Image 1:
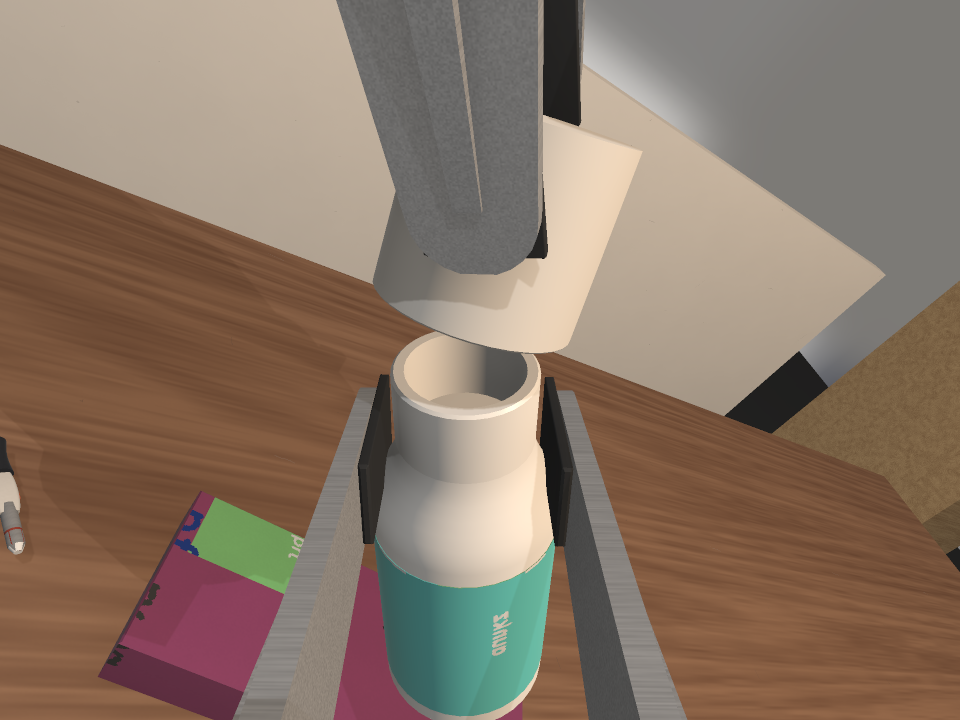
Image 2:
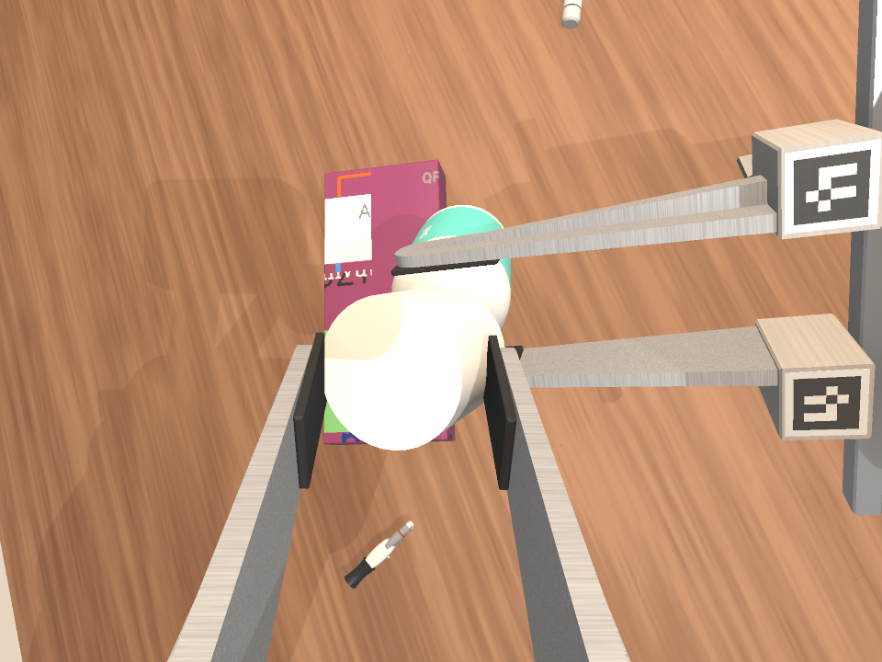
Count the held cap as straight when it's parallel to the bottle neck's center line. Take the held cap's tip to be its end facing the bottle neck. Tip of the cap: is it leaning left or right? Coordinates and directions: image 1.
Left.
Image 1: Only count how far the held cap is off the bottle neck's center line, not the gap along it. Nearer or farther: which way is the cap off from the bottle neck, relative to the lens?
Nearer
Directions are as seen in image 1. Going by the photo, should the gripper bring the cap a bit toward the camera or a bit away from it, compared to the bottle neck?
A bit away from the camera, 2 mm.
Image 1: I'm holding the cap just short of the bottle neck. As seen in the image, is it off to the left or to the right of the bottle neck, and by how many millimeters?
To the right, 1 mm
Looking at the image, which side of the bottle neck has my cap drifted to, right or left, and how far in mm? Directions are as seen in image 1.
Right, 1 mm
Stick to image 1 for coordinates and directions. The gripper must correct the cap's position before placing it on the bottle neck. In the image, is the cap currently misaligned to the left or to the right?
To the right
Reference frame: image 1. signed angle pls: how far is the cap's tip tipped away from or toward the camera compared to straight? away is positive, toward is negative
-14°
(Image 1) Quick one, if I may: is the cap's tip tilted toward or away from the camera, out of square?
Toward
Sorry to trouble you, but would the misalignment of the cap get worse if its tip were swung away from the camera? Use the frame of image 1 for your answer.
No
